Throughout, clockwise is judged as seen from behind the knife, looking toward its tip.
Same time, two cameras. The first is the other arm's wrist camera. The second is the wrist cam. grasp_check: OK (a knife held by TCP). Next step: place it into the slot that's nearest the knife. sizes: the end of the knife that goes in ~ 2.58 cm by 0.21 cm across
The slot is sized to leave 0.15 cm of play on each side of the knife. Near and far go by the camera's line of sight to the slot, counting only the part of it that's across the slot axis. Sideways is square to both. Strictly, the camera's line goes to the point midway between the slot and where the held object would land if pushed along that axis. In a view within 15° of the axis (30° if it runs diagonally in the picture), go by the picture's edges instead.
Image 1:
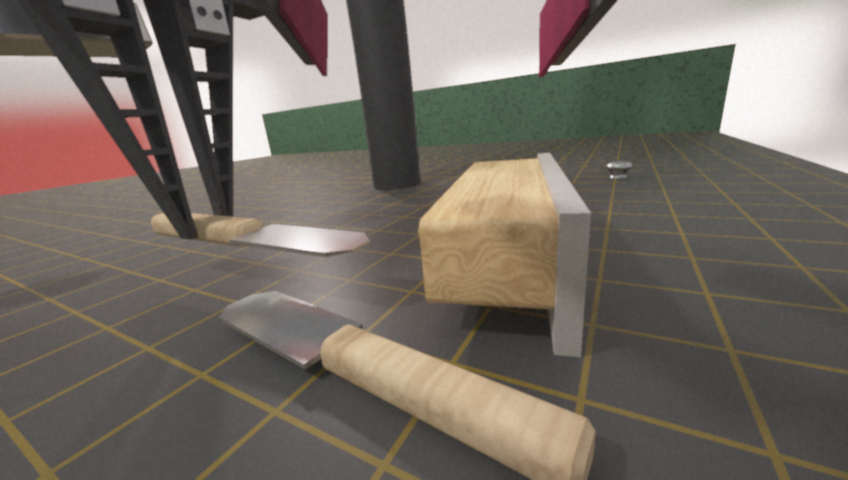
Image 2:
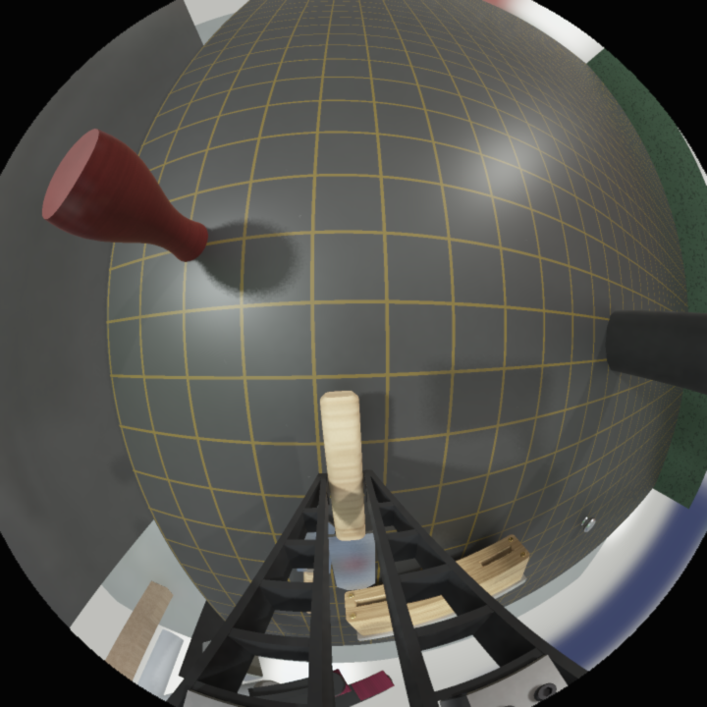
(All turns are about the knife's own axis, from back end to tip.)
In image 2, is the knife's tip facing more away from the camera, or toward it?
Away
